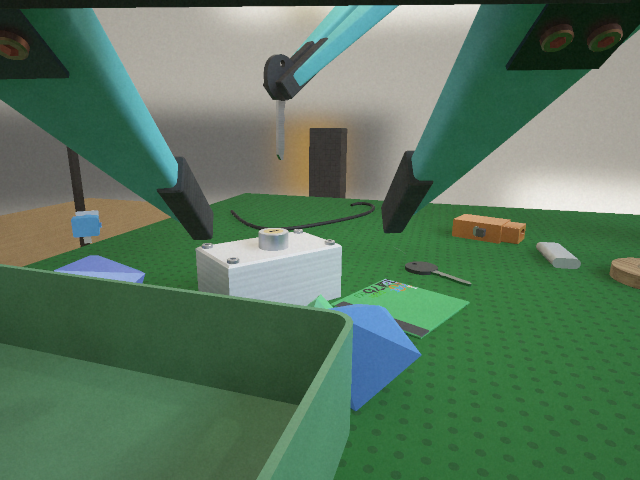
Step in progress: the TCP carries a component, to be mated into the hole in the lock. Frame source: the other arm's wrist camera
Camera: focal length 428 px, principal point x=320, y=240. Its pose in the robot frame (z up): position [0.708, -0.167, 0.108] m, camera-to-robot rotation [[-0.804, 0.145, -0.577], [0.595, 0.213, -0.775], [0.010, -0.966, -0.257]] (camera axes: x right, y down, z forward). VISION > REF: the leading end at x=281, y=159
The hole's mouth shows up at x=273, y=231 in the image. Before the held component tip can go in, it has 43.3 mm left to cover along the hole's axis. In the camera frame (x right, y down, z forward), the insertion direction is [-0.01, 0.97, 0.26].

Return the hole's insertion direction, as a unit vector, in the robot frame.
[0.00, 0.00, -1.00]

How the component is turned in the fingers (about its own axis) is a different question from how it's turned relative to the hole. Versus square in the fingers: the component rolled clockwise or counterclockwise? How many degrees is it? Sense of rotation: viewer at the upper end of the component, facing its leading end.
Hard to tell from this view: somewhere between 8° clockwise and 36° counterclockwise. A closer look or another angle would help.

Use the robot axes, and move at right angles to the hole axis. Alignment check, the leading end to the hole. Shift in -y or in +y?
-y

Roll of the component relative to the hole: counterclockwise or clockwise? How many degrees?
Hard to tell from this view: somewhere between 4° counterclockwise and 49° counterclockwise. A closer look or another angle would help.

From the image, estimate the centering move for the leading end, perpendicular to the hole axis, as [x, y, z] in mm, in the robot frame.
[4.2, -3.1, 0.0]

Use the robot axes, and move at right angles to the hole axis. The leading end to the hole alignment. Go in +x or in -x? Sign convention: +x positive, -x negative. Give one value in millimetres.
4

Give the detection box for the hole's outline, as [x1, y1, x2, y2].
[268, 230, 278, 232]

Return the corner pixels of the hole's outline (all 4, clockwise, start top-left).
x=268, y=231, x=277, y=230, x=278, y=230, x=269, y=232

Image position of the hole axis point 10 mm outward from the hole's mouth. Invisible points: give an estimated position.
x=273, y=215

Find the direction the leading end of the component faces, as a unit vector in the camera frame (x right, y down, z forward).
[-0.02, 0.97, 0.24]

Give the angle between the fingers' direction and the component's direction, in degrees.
49°

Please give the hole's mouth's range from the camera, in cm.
26.5 cm

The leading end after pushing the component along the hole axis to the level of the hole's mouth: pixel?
x=282, y=231
